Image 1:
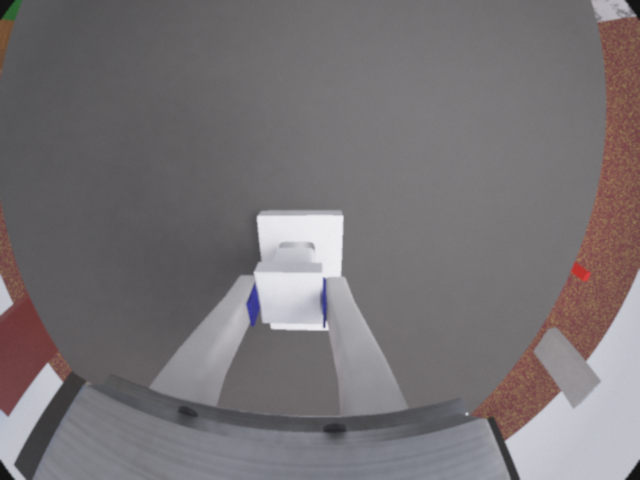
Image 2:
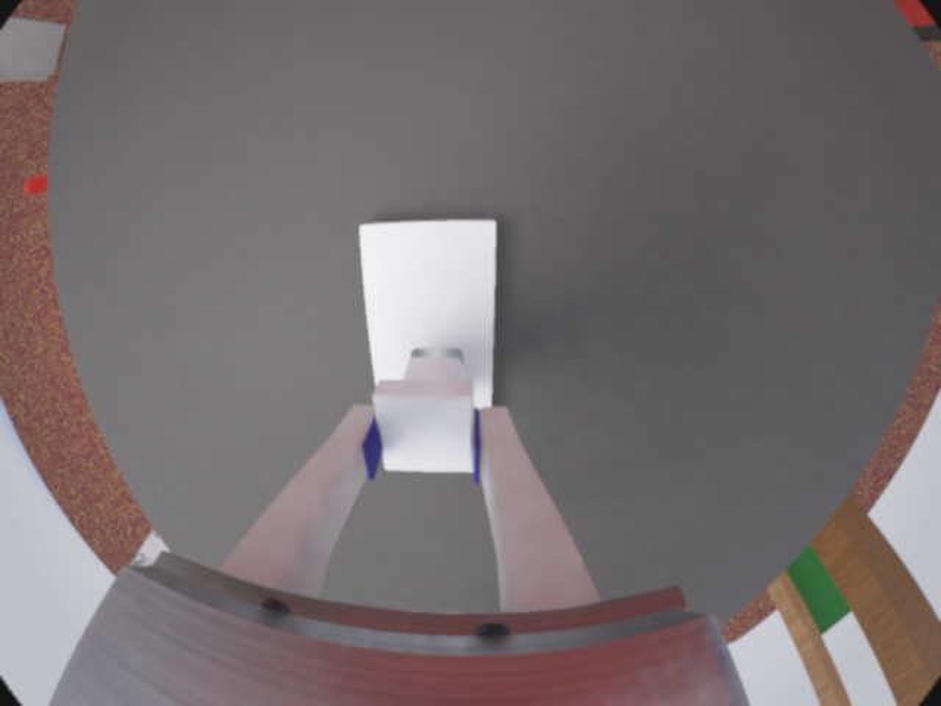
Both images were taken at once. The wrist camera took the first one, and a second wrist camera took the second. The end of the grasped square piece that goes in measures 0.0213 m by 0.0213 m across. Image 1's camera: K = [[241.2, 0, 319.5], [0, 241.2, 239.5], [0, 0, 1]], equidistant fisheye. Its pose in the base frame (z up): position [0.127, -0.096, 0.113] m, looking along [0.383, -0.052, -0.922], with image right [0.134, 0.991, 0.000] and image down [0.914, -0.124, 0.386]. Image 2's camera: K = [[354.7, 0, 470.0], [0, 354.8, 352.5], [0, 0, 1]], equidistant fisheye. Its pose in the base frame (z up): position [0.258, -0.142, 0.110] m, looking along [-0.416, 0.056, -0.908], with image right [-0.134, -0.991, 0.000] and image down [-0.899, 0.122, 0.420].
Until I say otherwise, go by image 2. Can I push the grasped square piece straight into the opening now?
Yes. It's lined up and straight, so push it straight in.

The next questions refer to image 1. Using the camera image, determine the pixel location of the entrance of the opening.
(297, 257)

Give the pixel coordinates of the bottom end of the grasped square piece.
(296, 264)

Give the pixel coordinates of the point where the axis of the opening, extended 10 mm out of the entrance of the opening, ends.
(295, 265)

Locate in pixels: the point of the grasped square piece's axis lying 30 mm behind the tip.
(290, 294)

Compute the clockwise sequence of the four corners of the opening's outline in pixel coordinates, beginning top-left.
(278, 241), (314, 241), (315, 273), (281, 273)

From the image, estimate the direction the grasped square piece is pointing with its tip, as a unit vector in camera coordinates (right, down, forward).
[0.00, -0.39, 0.92]

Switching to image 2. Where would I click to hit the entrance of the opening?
(437, 372)

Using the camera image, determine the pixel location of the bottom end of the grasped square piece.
(435, 382)

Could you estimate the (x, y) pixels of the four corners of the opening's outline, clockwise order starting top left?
(409, 348), (463, 347), (463, 394), (413, 394)

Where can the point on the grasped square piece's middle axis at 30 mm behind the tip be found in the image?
(427, 427)

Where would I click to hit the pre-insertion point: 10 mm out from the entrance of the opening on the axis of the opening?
(435, 384)

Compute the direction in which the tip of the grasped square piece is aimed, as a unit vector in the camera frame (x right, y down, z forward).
[0.00, -0.42, 0.91]

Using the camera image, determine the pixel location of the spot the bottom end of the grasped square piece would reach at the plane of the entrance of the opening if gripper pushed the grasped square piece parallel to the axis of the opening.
(437, 372)

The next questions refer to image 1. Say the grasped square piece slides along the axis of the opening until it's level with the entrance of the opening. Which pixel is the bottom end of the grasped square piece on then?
(297, 257)
